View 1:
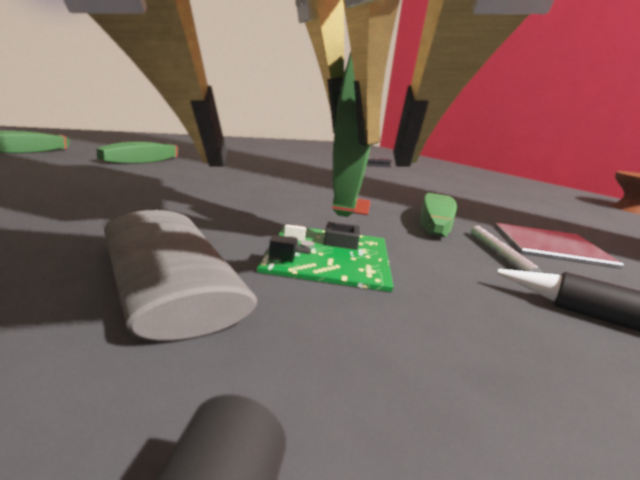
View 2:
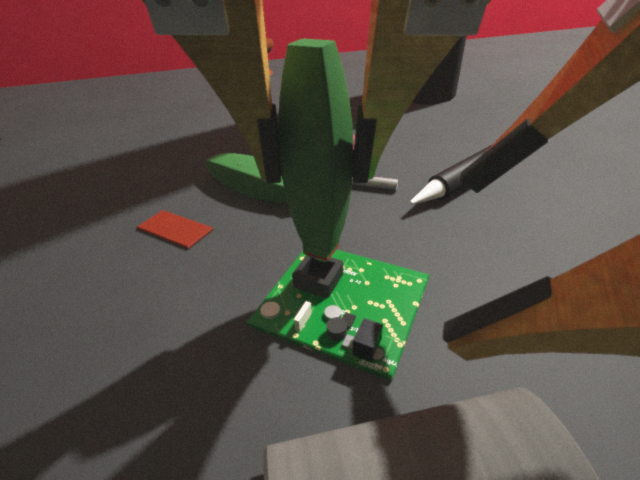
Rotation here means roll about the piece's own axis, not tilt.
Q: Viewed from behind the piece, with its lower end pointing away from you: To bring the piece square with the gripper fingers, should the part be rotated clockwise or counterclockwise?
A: Counterclockwise
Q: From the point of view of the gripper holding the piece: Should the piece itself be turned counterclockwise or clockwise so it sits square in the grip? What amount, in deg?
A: 29° counterclockwise
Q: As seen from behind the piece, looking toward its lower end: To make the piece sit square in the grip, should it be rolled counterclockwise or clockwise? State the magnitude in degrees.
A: 29° counterclockwise
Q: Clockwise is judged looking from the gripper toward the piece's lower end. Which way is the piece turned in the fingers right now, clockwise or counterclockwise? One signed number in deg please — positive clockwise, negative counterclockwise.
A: 29
